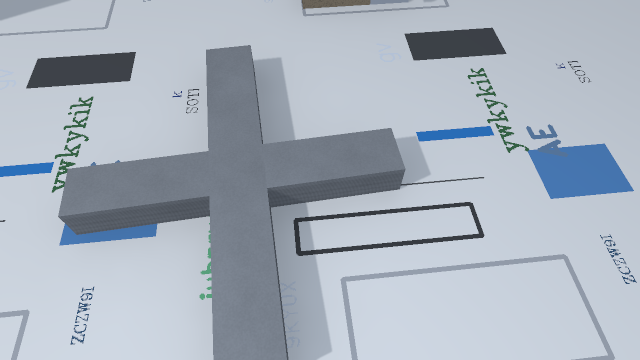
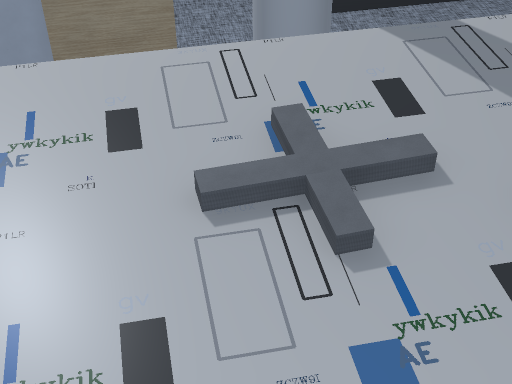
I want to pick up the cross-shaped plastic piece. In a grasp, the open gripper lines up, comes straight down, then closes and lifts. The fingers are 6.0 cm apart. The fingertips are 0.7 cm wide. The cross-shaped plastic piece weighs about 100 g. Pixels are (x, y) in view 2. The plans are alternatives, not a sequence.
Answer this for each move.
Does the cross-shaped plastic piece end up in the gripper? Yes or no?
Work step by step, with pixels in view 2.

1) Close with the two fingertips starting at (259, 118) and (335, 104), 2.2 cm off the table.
Way in: clear.
Between the pads: nothing. They close 0.6 cm short of it.
Answer: No

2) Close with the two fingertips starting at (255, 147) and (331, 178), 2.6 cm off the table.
Way in: clear.
Between the pads: nothing. They close 0.9 cm short of it.
Answer: No

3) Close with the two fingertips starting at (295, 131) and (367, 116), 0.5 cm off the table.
Way in: a finger hits the cross-shaped plastic piece at (296, 120).
Answer: No

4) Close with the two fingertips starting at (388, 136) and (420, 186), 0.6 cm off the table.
Way in: clear.
The fingers overlap it by 1.0 cm from their tips.
Width at the pads: 2.4 cm
Once gripped, the pads press on it head-on.
Weight: about 100 g
Center of mass: (316, 170), 6.4 cm horizontally from the middle of where it's gripped
The pads can hold that.
Answer: Yes

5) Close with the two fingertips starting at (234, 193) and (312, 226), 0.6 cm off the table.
Way in: a finger hits the cross-shaped plastic piece at (232, 183).
Answer: No
